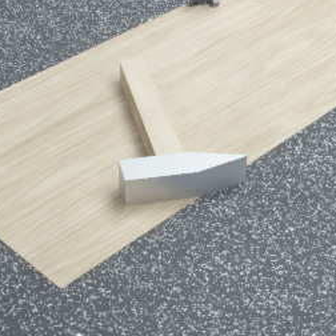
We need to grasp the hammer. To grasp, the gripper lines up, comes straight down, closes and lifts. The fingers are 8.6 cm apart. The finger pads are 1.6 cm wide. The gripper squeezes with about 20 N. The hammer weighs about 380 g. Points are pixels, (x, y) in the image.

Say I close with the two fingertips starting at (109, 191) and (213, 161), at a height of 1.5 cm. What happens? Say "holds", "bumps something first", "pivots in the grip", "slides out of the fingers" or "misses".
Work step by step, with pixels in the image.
Way in: a finger hits the hammer at (216, 153).
Answer: bumps something first
